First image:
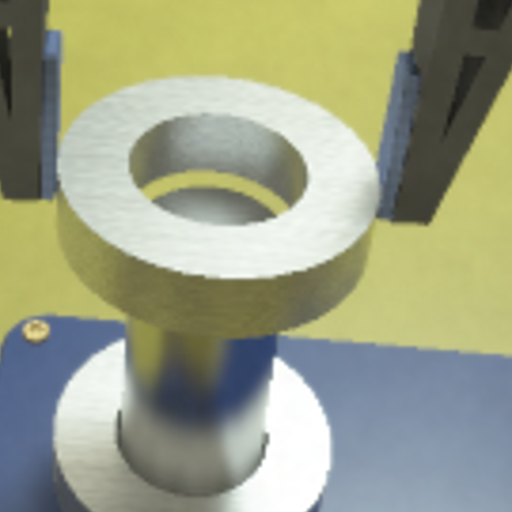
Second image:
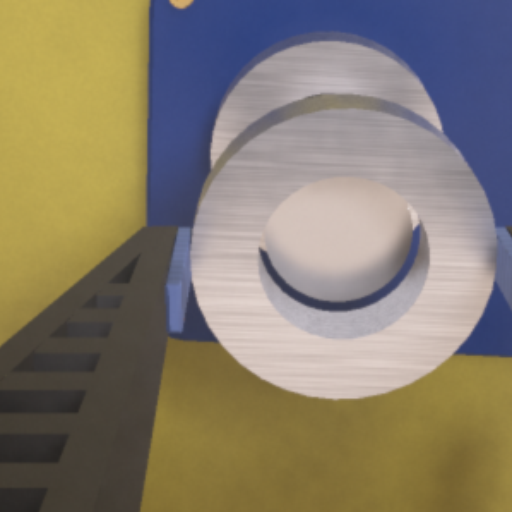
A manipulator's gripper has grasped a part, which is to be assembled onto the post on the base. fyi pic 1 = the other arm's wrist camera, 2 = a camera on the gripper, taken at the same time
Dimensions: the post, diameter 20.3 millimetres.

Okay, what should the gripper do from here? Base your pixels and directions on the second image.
It's lined up and straight, so push it straight on.
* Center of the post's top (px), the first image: (210, 238)
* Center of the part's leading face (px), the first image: (211, 225)
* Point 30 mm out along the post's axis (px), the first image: (229, 43)
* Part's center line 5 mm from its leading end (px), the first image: (214, 195)
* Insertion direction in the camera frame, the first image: [-0.03, 0.83, 0.55]
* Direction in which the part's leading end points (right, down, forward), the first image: [-0.04, 0.84, 0.53]
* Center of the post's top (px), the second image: (338, 233)
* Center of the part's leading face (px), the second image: (339, 236)
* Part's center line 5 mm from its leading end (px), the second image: (341, 248)
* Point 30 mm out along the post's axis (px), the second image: (351, 322)
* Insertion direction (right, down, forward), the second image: [0.01, -0.35, 0.94]
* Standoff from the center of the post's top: 2.0 mm
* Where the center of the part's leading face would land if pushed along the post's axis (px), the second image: (338, 231)
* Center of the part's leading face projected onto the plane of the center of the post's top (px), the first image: (210, 237)
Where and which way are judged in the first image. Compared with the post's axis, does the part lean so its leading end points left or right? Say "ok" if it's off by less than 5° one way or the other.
ok
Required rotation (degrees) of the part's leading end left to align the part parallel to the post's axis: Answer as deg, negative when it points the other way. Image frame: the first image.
-0.6
